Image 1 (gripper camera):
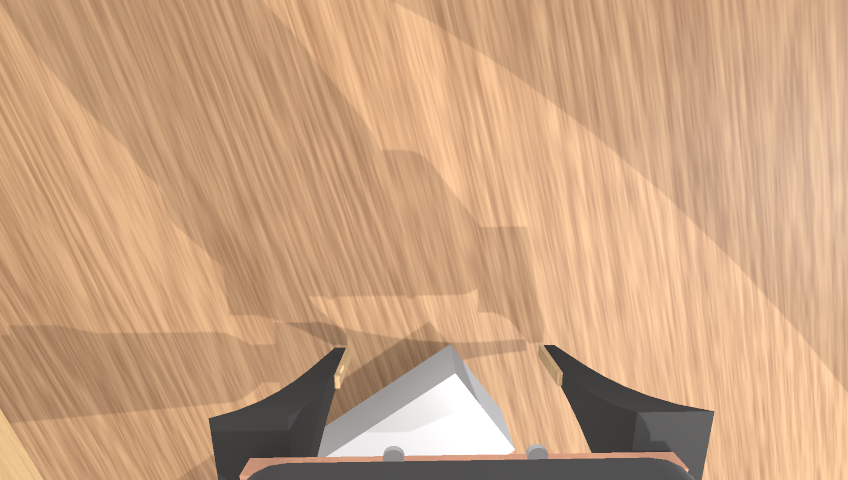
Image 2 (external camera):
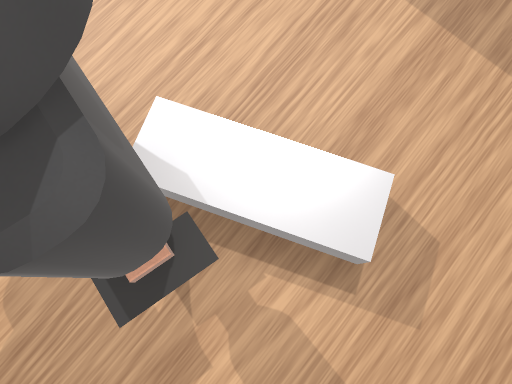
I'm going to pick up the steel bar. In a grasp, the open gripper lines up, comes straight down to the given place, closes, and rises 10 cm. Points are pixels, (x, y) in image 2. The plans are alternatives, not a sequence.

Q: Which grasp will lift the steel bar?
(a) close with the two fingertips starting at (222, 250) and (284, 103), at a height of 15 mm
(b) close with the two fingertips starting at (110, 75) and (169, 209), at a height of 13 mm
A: (a)

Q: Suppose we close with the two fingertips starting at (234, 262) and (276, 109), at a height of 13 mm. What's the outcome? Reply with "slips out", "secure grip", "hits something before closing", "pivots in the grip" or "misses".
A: secure grip

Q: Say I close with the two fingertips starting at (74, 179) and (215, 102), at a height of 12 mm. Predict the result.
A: It slips out as the fingers close.
